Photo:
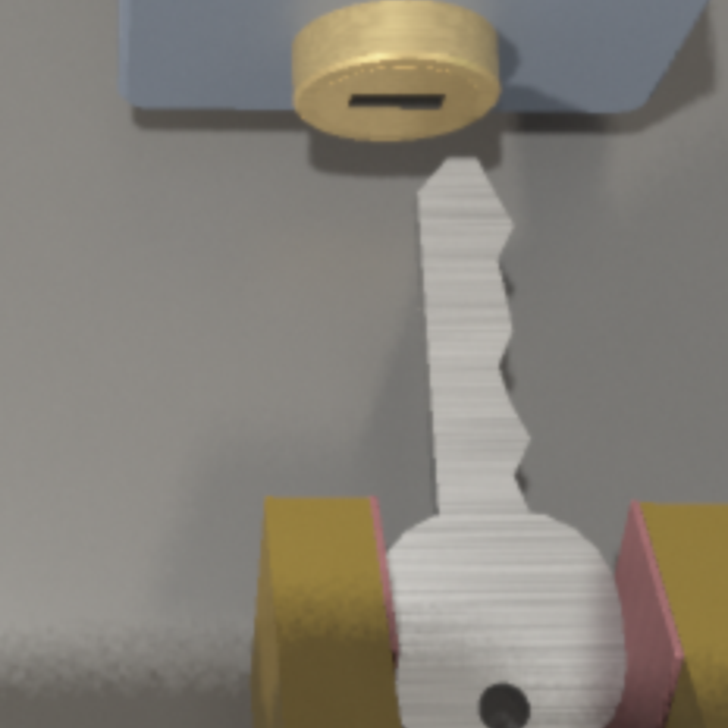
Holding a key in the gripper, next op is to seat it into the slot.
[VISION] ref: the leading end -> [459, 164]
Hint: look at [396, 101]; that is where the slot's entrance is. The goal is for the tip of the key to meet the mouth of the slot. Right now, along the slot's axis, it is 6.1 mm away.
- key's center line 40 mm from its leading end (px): [494, 639]
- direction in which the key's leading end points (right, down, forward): [-0.01, -0.95, 0.33]
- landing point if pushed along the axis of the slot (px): [456, 98]
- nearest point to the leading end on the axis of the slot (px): [398, 167]
